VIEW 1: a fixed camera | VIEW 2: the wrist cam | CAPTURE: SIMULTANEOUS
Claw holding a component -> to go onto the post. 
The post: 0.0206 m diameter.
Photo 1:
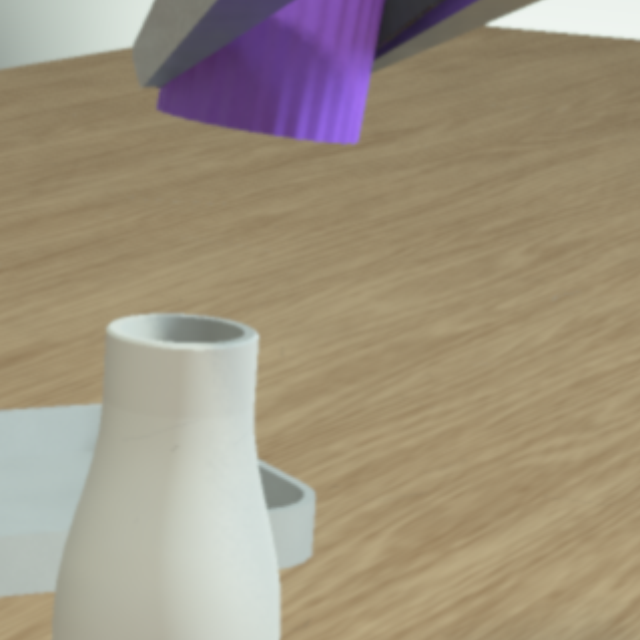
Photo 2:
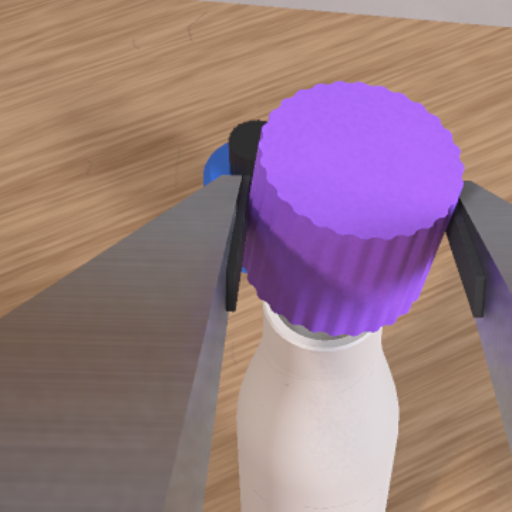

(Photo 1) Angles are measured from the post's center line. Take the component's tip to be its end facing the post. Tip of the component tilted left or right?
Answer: Left

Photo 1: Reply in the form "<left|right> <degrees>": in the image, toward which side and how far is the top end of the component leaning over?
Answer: right 7

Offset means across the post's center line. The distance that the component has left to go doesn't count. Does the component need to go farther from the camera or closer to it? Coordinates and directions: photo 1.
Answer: Farther from the camera, by 11.2 mm.

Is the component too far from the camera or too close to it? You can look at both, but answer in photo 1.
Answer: Too close to the camera, by 11.2 mm.

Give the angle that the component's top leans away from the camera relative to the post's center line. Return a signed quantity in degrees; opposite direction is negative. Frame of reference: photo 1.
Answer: +4

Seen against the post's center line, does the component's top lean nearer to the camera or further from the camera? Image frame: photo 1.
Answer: further

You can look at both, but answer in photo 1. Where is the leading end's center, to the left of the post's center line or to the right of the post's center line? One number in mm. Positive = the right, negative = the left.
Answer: +8.1

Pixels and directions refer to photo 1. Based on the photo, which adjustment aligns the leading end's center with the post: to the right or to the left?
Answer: left

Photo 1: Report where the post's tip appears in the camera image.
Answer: (182, 329)

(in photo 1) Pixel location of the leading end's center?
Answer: (256, 124)

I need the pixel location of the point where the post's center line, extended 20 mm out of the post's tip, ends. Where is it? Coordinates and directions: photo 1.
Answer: (190, 183)

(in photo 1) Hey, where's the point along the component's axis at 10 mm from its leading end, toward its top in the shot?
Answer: (270, 47)

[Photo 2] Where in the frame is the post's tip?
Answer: (323, 297)

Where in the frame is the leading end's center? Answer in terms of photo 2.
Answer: (333, 256)

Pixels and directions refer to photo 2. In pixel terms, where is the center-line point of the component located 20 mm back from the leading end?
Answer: (360, 163)

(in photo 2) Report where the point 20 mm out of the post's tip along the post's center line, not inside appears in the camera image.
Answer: (327, 222)

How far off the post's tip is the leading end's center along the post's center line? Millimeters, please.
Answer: 29.8 mm

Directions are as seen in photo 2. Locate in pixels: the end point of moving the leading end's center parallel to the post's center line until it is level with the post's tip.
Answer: (326, 369)

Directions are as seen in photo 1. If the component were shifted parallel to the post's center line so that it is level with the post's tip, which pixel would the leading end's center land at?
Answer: (242, 350)
